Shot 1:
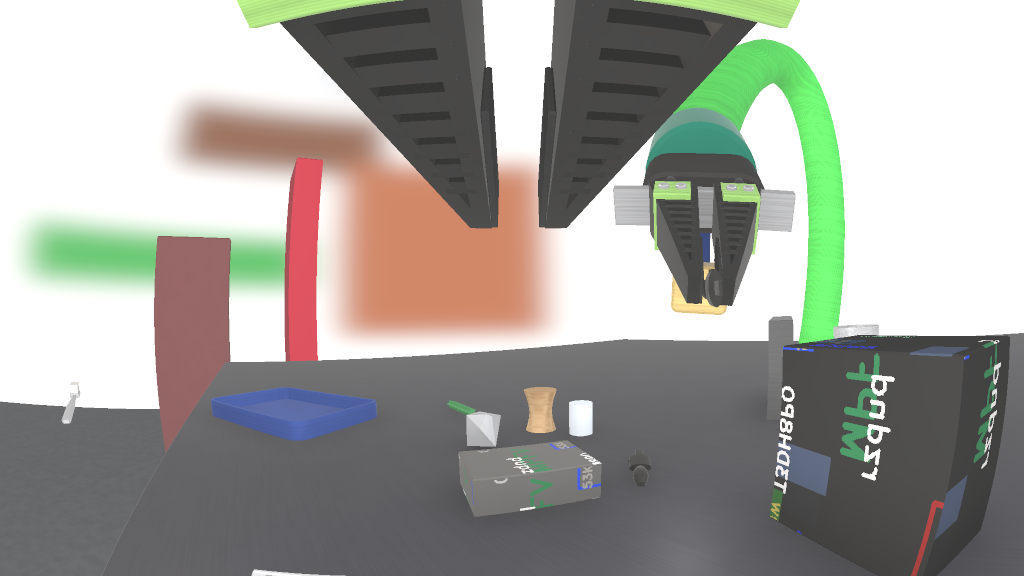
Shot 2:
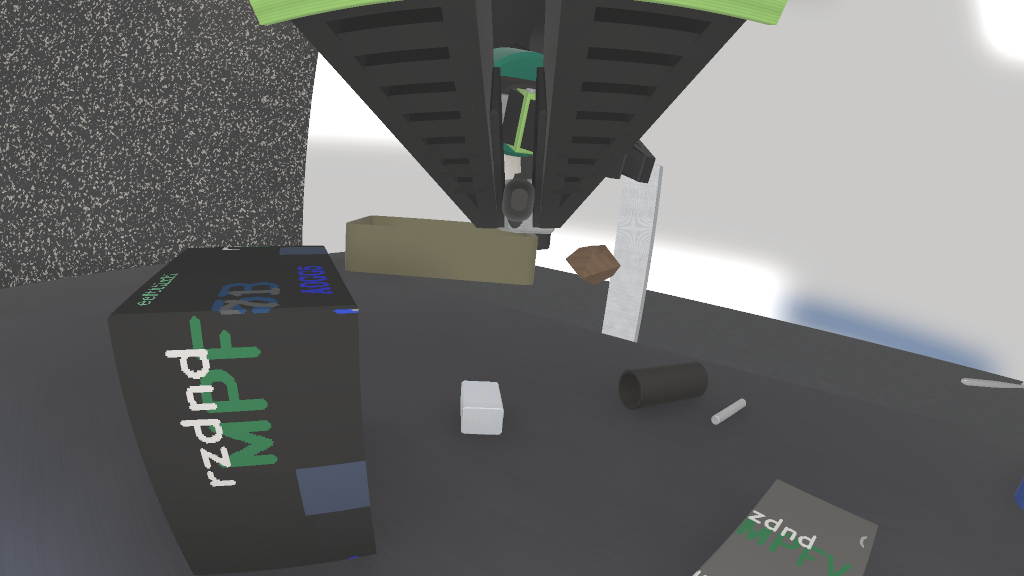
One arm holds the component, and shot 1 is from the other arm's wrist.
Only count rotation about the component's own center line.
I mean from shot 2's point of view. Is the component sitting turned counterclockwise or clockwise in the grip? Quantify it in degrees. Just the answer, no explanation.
clockwise, 7.0°

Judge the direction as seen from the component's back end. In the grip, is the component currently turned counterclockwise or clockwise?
clockwise
